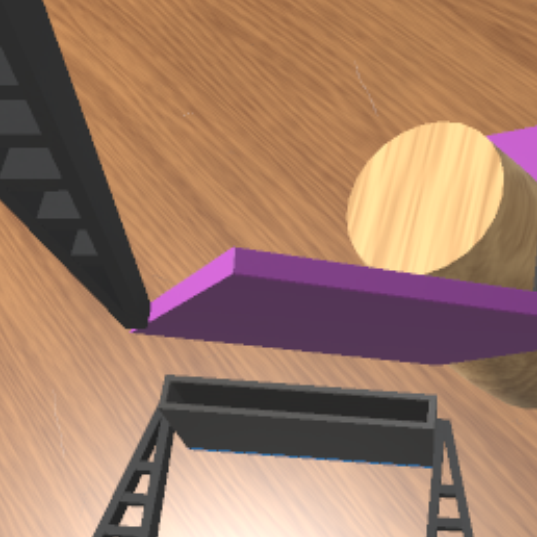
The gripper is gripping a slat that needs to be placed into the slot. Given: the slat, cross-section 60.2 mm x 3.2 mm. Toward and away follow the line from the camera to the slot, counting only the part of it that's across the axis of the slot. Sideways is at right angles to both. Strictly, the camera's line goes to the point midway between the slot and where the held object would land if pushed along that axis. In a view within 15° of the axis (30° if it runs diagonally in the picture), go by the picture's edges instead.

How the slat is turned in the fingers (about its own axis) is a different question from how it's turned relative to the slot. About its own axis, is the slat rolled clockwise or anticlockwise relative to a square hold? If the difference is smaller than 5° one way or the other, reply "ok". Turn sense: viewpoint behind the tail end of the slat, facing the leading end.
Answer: ok
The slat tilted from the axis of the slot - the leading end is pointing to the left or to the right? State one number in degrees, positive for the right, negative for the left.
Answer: -18
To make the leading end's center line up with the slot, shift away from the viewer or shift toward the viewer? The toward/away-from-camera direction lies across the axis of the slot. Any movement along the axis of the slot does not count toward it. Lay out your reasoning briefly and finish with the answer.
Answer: Leading end at [294, 342], slot at [297, 401]
Gap along the axis ≈ 50.4 mm
Pushed straight in, it lands at [324, 430]
Its miss has a component of 36.5 px toward the viewer
Scale that way ≈ 3.93 px/mm
Offset = 36.5 / 3.93 = 9.3 mm
=> Away
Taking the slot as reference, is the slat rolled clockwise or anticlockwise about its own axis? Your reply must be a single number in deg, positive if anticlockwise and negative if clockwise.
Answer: 5
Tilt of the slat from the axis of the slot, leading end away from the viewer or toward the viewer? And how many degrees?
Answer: Away, 27°
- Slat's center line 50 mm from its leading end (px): [399, 312]
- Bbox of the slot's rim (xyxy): [166, 381, 429, 421]
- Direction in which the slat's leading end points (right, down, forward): [-0.45, 0.09, 0.89]
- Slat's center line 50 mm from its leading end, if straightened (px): [247, 199]
